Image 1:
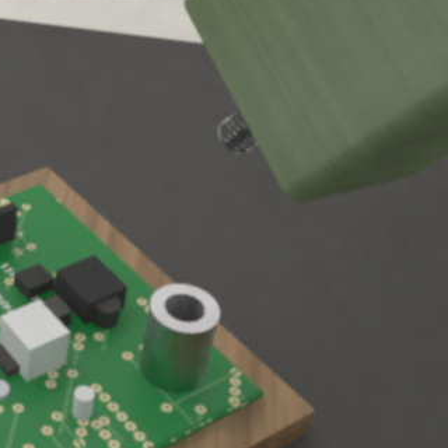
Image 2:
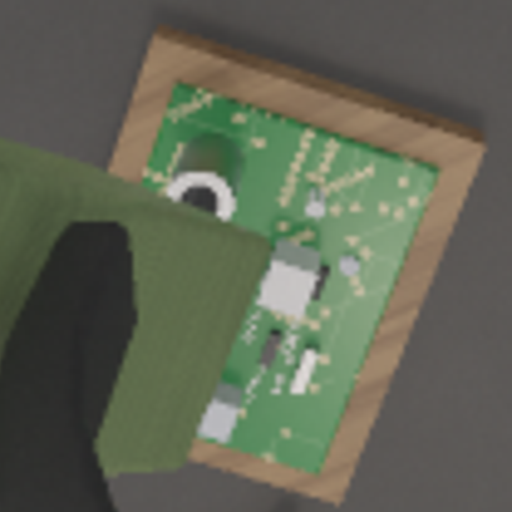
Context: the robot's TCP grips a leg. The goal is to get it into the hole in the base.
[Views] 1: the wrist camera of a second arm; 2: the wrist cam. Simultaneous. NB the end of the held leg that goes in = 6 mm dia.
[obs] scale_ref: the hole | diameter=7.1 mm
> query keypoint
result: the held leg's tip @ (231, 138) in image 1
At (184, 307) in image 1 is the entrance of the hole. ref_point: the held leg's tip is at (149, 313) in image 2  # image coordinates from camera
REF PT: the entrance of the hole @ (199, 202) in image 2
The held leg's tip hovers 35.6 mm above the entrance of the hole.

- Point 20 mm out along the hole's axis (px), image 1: (204, 220)
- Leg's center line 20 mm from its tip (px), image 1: (332, 68)
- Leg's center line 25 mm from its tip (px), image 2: (101, 307)
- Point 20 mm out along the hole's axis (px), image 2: (180, 262)
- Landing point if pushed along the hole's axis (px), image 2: (187, 199)
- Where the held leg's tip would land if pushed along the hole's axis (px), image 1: (194, 303)
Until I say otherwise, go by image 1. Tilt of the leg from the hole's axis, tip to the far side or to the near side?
Far side
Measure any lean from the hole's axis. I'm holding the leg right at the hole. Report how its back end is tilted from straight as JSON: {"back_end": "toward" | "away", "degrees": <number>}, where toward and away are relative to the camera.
{"back_end": "toward", "degrees": 9}
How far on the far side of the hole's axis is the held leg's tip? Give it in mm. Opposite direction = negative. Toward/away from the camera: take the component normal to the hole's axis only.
2
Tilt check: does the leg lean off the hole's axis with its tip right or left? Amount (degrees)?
33° left
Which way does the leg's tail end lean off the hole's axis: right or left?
Right
